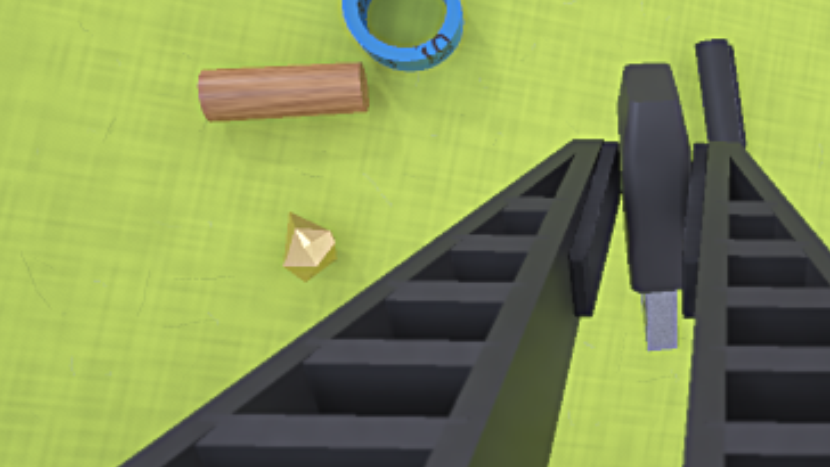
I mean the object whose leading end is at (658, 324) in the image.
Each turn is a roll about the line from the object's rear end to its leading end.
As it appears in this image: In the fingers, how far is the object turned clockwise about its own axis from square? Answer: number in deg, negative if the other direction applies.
-10
